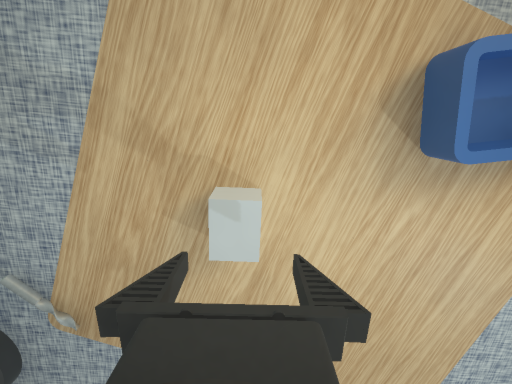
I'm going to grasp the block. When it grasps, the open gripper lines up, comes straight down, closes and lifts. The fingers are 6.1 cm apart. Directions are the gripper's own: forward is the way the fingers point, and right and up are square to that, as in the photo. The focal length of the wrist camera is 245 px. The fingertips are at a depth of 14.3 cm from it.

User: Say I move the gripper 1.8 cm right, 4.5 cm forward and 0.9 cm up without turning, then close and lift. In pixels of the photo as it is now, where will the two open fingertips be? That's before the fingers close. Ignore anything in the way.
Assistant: [227, 217] and [309, 219]

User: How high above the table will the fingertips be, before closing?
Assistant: 1.2 cm

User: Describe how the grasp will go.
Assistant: A finger hits the block on the way in.

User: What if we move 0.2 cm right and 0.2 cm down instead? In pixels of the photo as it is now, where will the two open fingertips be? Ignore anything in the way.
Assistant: [191, 264] and [296, 266]

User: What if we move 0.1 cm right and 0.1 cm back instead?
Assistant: [188, 261] and [294, 264]
